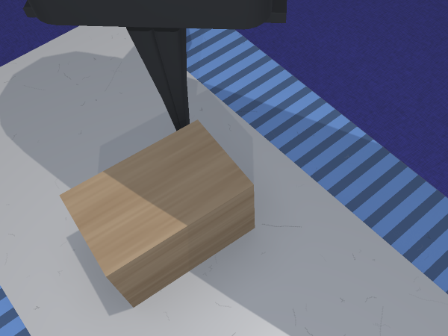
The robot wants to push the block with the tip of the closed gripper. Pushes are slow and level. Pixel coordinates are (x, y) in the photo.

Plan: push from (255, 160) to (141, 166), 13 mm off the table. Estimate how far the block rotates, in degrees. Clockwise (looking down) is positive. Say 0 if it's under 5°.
-40
